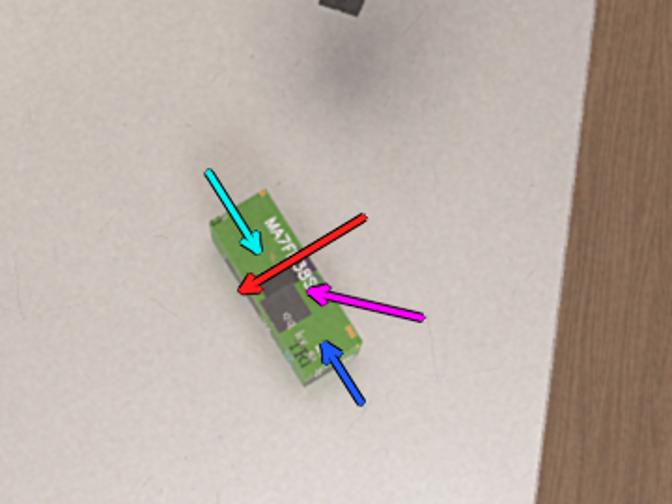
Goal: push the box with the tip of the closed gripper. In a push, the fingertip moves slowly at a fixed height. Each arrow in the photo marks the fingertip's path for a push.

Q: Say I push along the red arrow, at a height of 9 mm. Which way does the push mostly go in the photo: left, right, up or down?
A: left

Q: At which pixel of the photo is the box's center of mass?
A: (284, 289)

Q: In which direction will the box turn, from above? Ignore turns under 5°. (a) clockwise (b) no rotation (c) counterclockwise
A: c
